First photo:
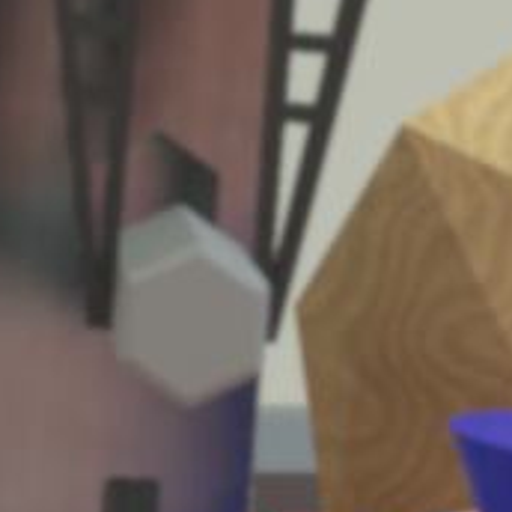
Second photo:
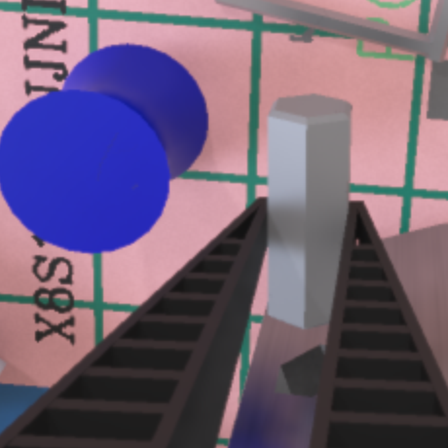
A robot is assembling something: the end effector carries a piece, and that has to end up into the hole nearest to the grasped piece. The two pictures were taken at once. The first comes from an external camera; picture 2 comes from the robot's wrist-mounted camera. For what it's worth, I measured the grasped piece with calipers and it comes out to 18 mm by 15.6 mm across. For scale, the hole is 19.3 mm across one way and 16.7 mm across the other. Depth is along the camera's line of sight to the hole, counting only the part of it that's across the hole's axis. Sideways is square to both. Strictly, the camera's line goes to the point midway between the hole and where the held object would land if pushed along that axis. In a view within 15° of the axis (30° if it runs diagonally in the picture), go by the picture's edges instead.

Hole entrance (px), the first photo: x=154, y=210
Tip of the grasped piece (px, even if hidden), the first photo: x=173, y=279
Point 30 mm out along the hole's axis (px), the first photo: x=247, y=242
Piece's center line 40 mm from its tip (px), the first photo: x=192, y=320
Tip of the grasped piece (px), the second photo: x=308, y=309
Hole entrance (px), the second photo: x=316, y=369
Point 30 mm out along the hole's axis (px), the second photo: x=270, y=240
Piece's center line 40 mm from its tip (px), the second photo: x=310, y=129
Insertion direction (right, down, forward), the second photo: [0.28, 0.92, 0.29]
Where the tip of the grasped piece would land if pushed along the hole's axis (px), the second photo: x=322, y=349
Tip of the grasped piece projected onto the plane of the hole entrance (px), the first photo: x=143, y=268
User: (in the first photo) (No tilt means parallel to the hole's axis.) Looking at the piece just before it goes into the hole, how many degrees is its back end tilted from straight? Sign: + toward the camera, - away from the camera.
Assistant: +18°
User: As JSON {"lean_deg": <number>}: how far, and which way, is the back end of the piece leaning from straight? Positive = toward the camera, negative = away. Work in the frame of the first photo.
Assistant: {"lean_deg": 18}
